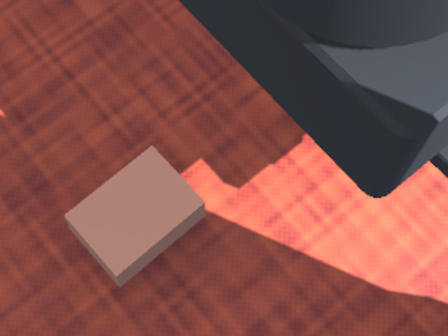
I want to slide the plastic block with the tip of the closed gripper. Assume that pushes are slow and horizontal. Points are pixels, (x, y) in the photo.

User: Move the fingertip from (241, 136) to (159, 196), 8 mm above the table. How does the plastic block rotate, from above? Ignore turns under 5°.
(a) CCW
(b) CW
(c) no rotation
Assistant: c

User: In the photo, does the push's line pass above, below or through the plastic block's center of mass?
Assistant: Through it

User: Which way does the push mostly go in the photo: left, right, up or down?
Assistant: left
